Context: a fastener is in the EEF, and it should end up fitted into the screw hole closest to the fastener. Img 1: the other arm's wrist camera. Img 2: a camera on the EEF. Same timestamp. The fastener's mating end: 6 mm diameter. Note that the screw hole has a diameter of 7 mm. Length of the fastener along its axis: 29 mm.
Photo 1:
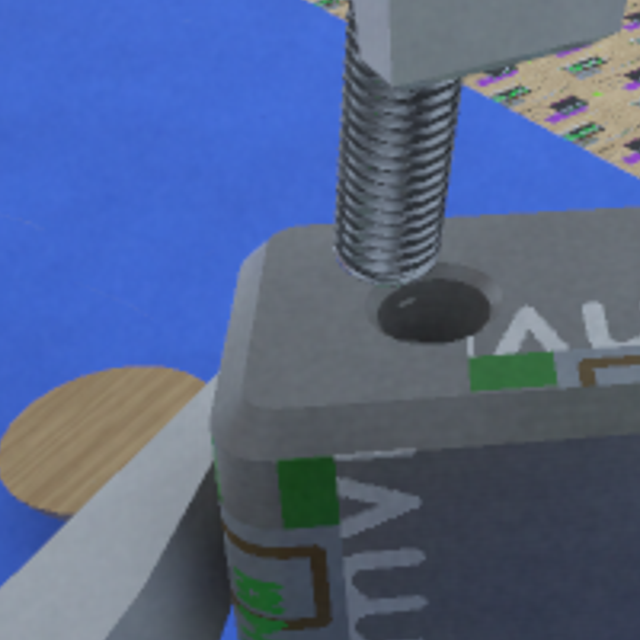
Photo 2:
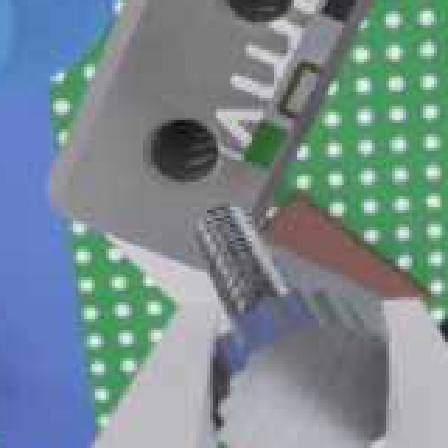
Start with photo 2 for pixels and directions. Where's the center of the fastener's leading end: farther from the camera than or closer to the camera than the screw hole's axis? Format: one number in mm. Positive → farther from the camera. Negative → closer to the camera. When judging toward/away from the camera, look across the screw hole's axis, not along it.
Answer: 3.8
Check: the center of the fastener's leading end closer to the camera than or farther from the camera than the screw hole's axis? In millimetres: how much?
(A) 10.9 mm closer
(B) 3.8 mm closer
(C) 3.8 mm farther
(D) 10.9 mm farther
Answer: C
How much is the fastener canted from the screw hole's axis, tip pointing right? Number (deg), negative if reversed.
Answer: -16
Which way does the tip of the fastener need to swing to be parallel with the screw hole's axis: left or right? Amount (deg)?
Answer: 16° right
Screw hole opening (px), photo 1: x=434, y=301
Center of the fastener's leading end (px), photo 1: x=387, y=247
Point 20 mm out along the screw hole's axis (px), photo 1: x=421, y=4
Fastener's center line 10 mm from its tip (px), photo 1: x=399, y=115
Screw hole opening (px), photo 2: x=183, y=154
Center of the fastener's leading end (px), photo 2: x=222, y=231
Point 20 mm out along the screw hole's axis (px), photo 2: x=161, y=248
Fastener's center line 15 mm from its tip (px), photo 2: x=262, y=309
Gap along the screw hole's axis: 8.0 mm
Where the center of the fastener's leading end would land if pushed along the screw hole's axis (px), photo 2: x=227, y=195
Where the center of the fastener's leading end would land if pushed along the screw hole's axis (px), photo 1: x=393, y=365
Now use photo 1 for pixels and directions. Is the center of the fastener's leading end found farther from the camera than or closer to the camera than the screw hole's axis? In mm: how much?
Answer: 5.9 mm closer
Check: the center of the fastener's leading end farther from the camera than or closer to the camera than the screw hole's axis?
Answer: Closer
